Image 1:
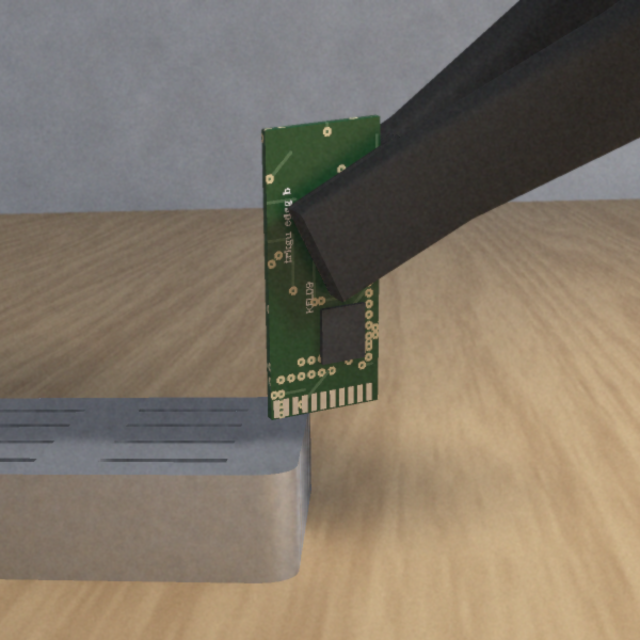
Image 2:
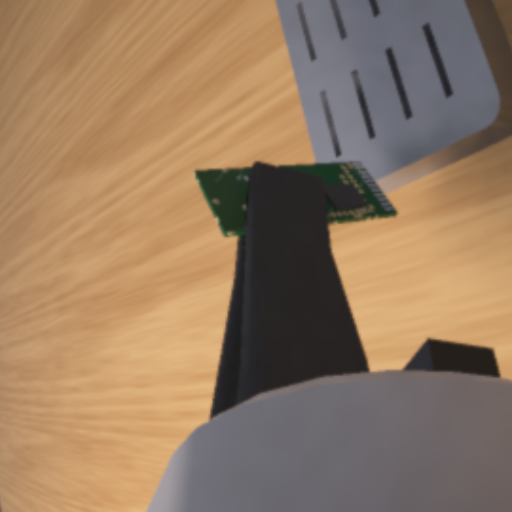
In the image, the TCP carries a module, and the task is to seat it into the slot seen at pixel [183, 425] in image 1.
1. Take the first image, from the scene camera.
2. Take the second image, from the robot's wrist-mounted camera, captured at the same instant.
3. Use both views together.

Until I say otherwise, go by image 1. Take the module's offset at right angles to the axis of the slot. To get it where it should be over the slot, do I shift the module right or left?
left
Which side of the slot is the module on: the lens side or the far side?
the lens side
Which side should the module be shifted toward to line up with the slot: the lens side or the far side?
the far side
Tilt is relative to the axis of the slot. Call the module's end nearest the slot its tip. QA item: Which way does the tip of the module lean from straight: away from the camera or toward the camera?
The tip leans 10.7° away from the camera.
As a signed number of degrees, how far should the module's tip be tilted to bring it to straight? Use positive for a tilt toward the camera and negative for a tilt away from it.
+10.7°
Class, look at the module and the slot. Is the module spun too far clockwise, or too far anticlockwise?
anticlockwise
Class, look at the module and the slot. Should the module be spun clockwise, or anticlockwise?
clockwise
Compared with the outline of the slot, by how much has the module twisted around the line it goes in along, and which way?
Anticlockwise, 28.1°.
